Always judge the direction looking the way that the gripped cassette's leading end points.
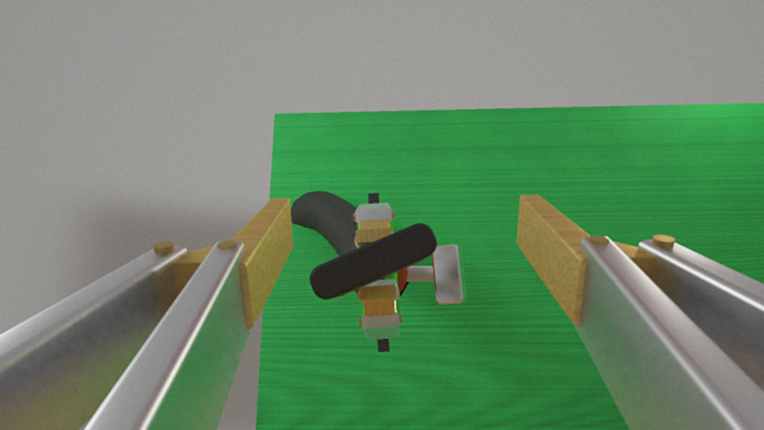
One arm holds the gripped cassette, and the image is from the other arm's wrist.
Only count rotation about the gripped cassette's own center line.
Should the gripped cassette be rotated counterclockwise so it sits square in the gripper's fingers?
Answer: Yes
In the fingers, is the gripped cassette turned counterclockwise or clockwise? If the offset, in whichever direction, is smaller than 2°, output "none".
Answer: Clockwise
